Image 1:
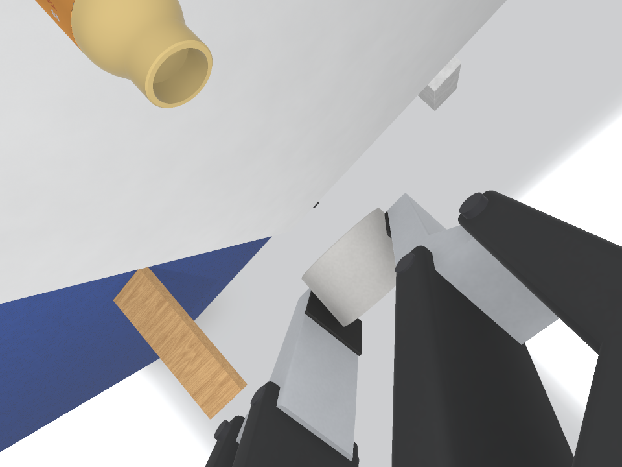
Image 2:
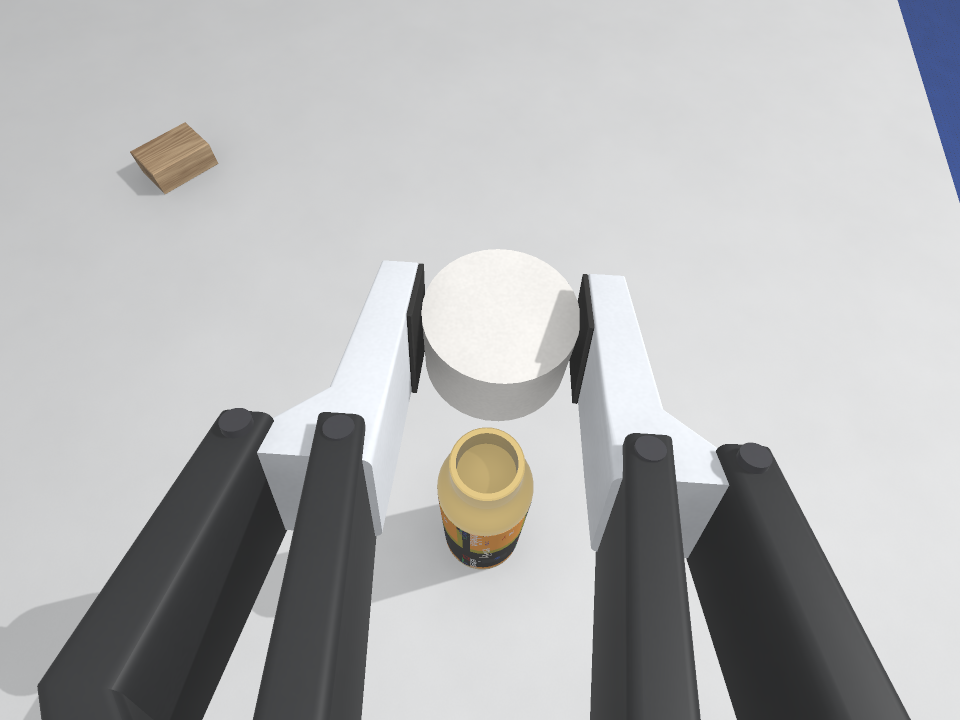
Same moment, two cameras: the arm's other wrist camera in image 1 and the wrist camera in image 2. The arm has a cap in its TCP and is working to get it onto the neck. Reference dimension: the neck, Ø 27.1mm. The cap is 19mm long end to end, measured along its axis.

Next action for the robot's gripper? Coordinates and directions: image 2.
It's lined up and straight, so slide it straight on.
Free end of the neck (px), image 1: (181, 77)
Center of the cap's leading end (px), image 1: (340, 243)
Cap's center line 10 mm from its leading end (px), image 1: (362, 267)
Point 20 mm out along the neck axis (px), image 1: (219, 116)
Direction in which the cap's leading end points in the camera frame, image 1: [-0.67, -0.73, 0.13]
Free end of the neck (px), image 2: (487, 462)
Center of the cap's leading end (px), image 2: (495, 356)
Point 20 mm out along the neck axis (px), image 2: (488, 442)
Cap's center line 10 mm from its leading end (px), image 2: (498, 335)
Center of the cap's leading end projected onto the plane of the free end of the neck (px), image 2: (487, 463)
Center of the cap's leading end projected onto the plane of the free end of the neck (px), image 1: (180, 77)
